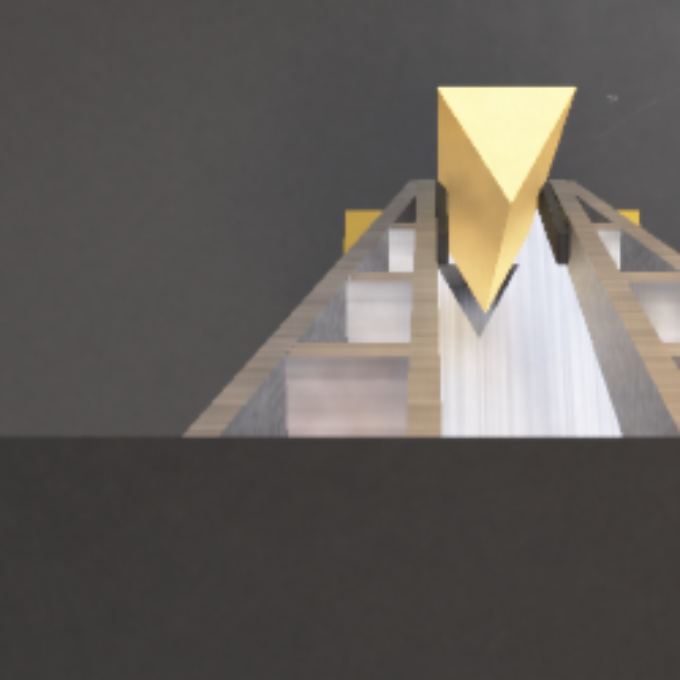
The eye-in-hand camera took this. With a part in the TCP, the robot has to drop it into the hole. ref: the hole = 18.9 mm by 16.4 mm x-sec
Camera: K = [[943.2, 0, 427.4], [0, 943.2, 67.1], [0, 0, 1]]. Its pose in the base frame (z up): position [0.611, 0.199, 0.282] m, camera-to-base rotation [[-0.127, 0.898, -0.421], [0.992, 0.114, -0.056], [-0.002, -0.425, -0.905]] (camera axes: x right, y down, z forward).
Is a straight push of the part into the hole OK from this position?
Yes. It's lined up and straight, so push it straight in.

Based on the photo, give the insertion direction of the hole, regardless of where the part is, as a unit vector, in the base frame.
[0.00, 0.00, -1.00]

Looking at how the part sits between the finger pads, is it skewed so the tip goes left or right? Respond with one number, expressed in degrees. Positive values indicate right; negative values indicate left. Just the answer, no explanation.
1

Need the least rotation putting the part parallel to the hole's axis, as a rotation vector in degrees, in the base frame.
[-1, 0, 0]

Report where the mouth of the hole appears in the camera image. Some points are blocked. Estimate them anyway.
x=478, y=288

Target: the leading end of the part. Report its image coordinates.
x=484, y=260

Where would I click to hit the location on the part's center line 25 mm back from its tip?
x=490, y=225

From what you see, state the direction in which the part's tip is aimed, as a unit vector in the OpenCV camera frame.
[0.01, 0.42, 0.91]

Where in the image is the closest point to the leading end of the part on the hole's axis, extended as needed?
x=483, y=260

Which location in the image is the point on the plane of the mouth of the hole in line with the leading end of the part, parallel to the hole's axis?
x=478, y=287

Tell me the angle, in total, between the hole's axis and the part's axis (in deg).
1
